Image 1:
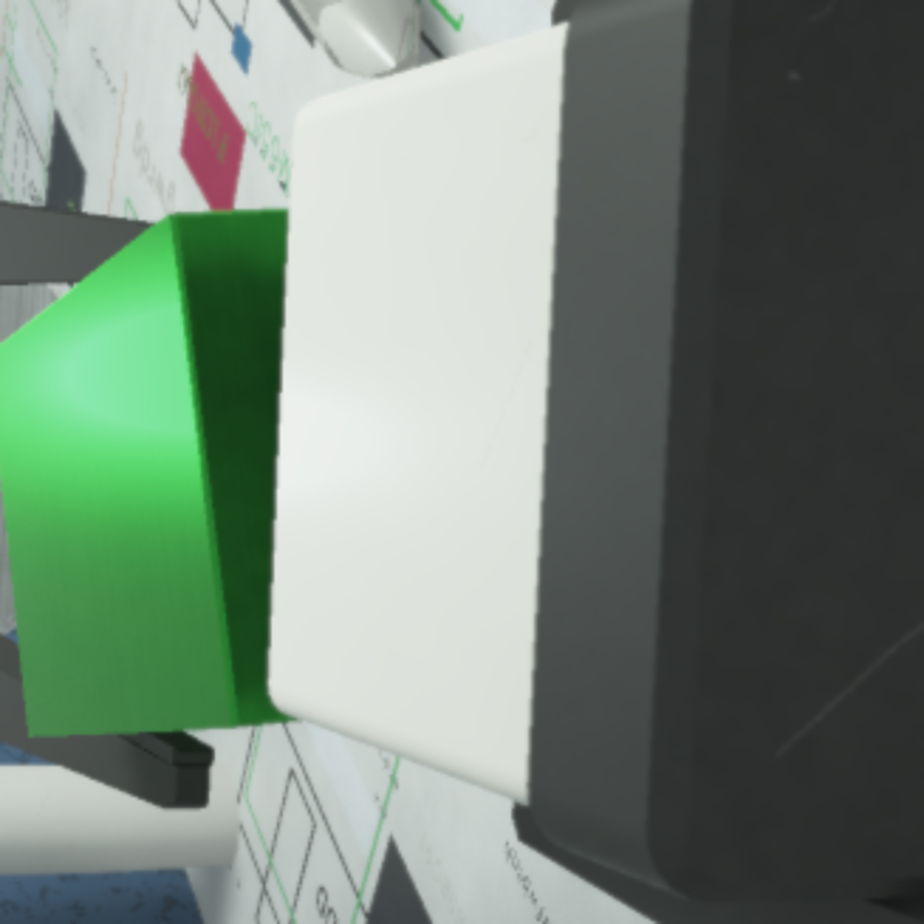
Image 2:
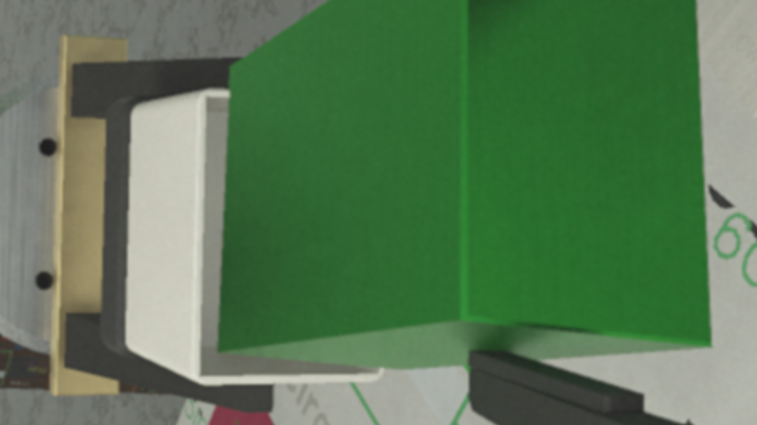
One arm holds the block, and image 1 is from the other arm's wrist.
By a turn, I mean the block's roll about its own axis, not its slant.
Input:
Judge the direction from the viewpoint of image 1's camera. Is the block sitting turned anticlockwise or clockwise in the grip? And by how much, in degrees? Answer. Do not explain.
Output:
anticlockwise, 6°
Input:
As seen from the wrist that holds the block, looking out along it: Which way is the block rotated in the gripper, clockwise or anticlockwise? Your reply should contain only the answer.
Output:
clockwise
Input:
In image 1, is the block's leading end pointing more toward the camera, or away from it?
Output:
toward
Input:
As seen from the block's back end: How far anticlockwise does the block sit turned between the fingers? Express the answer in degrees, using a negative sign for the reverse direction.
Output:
-6
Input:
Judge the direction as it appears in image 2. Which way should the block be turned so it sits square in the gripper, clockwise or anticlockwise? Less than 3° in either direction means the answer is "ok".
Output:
anticlockwise
